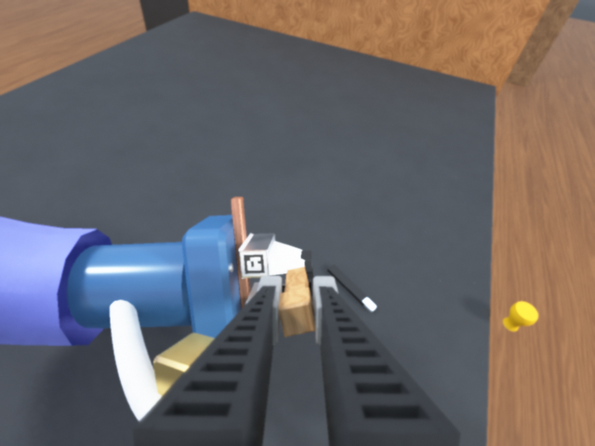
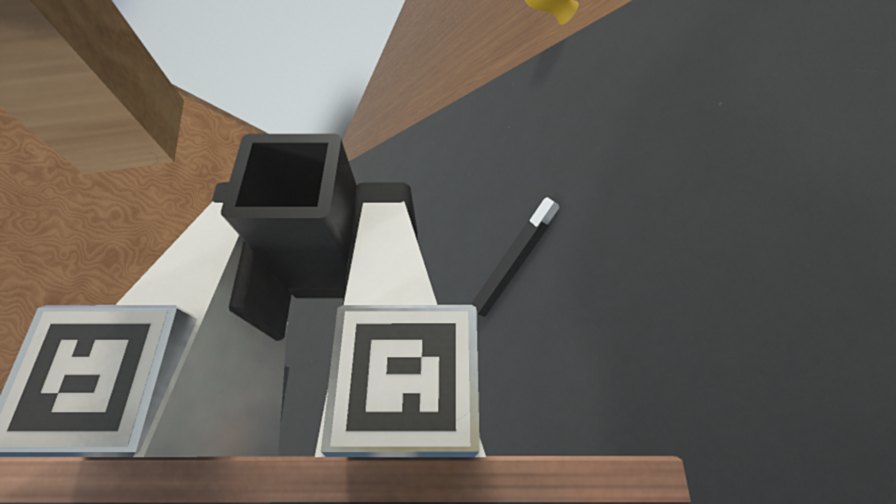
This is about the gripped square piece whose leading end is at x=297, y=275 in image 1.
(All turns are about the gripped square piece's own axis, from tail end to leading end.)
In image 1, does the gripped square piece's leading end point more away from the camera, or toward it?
away

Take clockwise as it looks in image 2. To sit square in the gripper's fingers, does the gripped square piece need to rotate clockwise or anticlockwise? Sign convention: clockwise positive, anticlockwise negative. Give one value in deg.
+13.3

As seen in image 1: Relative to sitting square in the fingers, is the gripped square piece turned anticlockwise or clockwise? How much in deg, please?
anticlockwise, 13.3°
